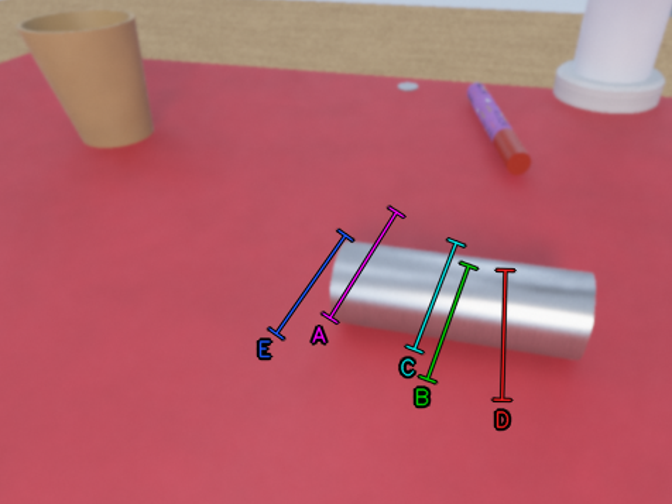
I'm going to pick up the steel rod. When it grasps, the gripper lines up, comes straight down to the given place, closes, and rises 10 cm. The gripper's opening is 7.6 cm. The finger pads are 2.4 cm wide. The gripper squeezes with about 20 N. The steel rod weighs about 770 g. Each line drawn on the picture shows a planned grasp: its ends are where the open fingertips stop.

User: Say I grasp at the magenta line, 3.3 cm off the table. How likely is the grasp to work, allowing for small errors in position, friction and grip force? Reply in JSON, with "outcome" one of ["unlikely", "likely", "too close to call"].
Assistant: {"outcome": "unlikely"}
